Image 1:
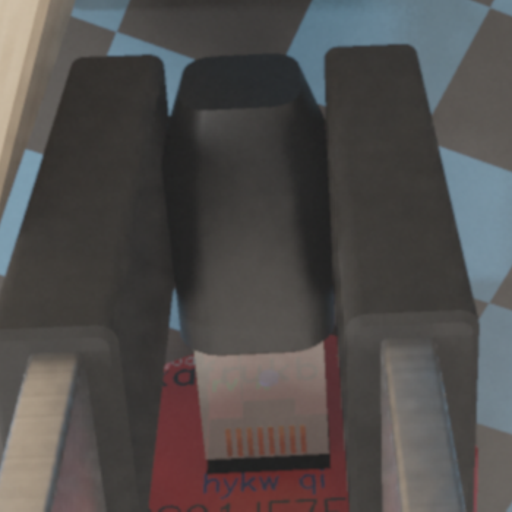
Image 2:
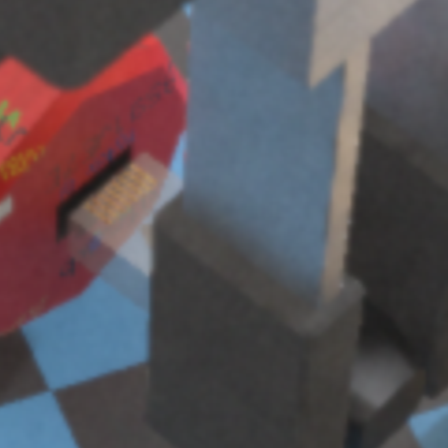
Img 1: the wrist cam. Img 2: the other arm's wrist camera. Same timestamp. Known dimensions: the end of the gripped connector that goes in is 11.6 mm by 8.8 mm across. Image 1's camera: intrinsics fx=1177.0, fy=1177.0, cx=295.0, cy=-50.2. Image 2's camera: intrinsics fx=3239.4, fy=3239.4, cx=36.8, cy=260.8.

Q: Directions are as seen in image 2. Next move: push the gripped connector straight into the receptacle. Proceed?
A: Yes. It's lined up and straight, so push it straight in.
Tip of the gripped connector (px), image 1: (267, 431)
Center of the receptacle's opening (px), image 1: (268, 443)
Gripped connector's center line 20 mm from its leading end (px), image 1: (254, 265)
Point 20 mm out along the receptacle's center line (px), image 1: (257, 279)
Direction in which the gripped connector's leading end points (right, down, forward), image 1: [0.05, 0.91, 0.41]
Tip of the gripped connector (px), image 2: (105, 202)
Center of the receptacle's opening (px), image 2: (93, 193)
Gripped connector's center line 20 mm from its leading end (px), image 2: (248, 308)
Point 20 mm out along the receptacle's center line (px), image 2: (235, 300)
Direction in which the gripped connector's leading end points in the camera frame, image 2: [-0.73, -0.55, 0.41]
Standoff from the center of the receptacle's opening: 0.16 cm
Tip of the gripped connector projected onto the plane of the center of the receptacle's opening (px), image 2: (93, 193)
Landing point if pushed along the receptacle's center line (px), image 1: (268, 443)
